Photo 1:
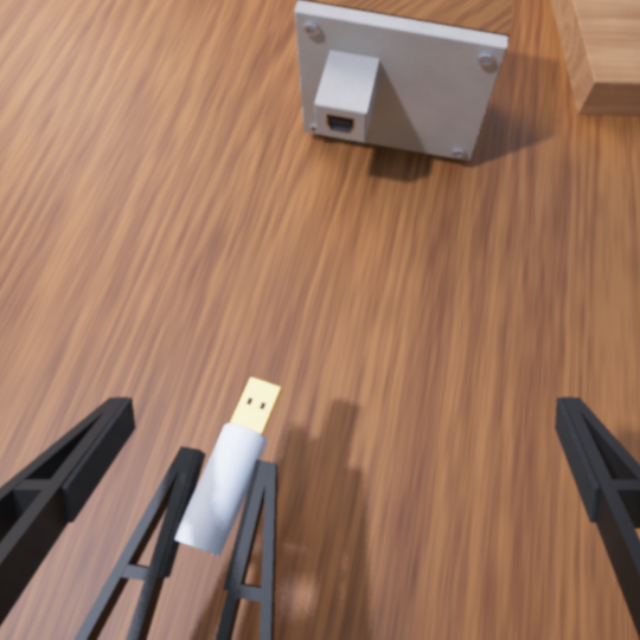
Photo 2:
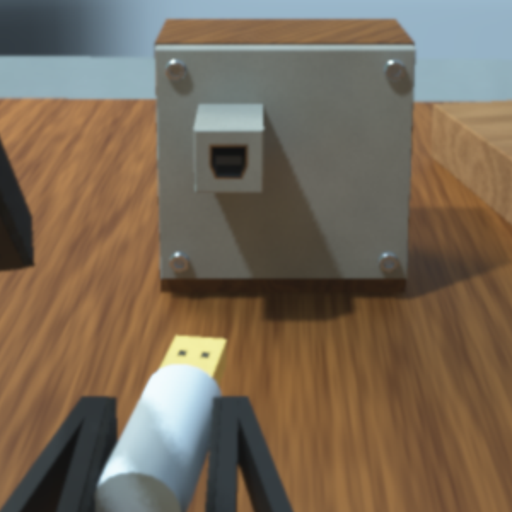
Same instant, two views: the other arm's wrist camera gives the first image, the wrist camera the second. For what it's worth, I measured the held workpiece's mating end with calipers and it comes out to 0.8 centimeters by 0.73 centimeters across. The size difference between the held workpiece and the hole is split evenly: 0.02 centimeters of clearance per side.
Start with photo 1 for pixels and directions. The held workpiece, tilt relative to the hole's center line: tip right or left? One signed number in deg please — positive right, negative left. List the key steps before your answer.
Tip at [266, 385]
30 mm back along its center line: [213, 509]
If it were straight, that would be at [232, 515]
The difference has a component of 20.0 px left
At about 4.35 px/mm, that's 20.0 / 4.35 = 4.6 mm
Its back end leans asin(4.6 / 30) = 9° that way, so its tip points right
Final answer: 9
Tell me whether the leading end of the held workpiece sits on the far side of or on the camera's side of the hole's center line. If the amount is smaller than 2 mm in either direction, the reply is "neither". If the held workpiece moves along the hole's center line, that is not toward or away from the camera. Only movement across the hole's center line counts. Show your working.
Photo 1: tip at [266, 385], hole at [340, 124]
Photo 2: tip at [201, 358], hole at [228, 161]
Let g be the gap along the axis, d the offset away from photo 1's camera, and s the offset to the right in photo 1
s ≈ -1.5 mm
In photo 1 it looks 70.5 mm out along the axis: 0.81 g + 0.59 d = 70.5
In photo 2 it looks 30.9 mm out along the axis: 0.32 g + 0.94 d + 0.06 s = 30.9
Solving: g = 83.8 mm, d = 4.4 mm
Final answer: Far side
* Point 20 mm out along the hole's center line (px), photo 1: [327, 174]
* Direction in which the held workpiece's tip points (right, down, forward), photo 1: [0.29, -0.77, 0.57]
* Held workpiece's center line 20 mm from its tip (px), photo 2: [172, 428]
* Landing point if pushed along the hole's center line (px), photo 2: [220, 176]
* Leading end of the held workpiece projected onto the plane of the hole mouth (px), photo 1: [334, 129]
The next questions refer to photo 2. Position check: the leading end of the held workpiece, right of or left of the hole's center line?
Left
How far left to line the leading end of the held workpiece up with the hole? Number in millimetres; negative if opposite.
-1.7
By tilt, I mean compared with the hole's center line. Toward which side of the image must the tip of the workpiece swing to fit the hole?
Left
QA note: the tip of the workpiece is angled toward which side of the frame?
Right
